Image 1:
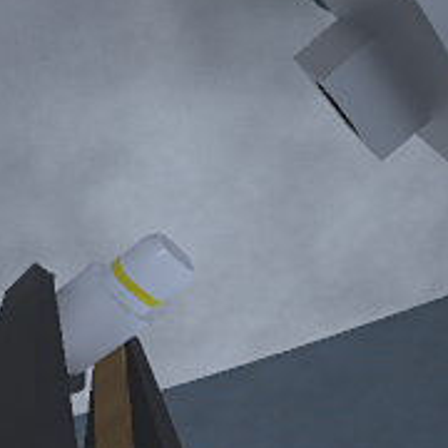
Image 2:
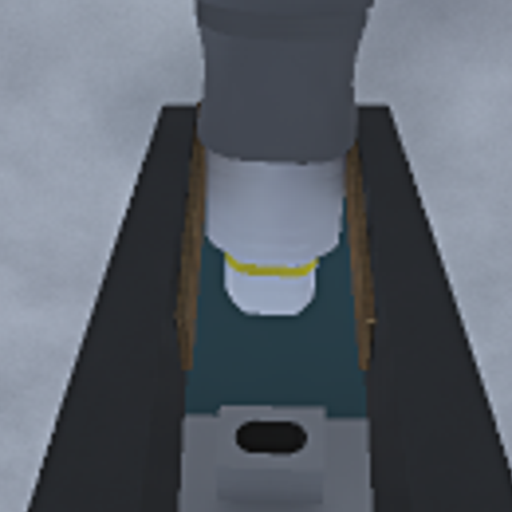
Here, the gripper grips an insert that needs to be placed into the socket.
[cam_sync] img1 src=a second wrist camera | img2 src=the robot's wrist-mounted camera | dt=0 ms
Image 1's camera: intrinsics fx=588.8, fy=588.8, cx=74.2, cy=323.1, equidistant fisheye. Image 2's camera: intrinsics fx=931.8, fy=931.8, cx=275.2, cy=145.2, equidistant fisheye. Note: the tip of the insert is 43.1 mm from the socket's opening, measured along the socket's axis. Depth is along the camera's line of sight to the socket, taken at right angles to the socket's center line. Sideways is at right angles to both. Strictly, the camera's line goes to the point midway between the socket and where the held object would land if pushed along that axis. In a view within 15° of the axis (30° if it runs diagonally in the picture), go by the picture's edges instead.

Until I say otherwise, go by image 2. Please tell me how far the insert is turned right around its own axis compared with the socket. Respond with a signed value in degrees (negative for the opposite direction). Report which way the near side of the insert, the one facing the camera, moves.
-1

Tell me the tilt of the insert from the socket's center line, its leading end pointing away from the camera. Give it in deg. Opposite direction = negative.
-2

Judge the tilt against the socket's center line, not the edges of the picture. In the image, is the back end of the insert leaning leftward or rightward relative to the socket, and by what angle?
Rightward, 2°

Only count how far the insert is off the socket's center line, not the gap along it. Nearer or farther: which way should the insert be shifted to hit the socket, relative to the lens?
Farther

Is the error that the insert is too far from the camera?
No

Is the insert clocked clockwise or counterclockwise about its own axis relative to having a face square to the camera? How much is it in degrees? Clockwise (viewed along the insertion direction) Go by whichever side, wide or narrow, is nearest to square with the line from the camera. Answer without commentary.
clockwise, 2°
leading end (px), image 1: (176, 251)
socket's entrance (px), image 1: (337, 108)
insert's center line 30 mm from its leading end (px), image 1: (72, 331)
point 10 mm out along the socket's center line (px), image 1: (299, 141)
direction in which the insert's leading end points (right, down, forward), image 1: [0.70, -0.54, -0.48]
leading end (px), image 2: (269, 300)
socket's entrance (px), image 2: (271, 437)
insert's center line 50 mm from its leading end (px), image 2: (281, 29)
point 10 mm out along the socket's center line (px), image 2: (270, 408)
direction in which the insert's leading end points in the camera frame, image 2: [-0.03, 0.80, 0.60]
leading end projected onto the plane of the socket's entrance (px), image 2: (271, 445)
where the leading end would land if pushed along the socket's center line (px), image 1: (341, 111)
